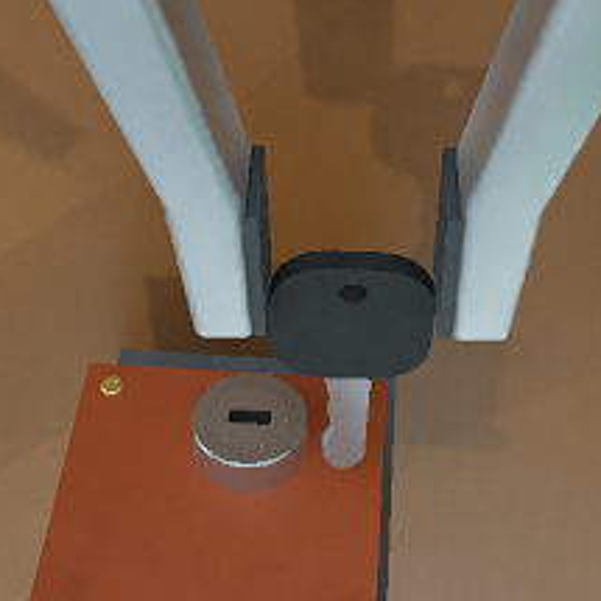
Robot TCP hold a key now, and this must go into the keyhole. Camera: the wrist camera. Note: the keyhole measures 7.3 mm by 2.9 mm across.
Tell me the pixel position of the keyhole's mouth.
(249, 417)
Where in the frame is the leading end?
(341, 461)
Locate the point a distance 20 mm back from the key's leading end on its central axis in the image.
(346, 386)
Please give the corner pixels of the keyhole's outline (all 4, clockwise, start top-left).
(229, 408), (271, 411), (270, 425), (227, 422)
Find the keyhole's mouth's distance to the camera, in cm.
21.5 cm
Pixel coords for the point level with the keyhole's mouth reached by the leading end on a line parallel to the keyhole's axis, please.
(341, 465)
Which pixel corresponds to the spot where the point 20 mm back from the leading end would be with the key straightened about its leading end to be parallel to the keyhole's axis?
(344, 387)
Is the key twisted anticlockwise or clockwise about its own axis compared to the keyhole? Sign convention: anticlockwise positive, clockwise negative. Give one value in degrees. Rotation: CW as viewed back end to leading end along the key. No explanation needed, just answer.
+3
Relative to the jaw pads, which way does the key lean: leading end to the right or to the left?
left
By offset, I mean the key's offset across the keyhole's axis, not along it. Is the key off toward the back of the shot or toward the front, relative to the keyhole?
Toward the front
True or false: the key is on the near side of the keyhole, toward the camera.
True
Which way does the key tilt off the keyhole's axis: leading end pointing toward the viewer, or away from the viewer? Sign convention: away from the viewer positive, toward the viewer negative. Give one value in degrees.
-1
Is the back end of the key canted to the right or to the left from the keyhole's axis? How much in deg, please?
1° right
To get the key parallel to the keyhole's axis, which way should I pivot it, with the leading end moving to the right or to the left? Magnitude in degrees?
1° right
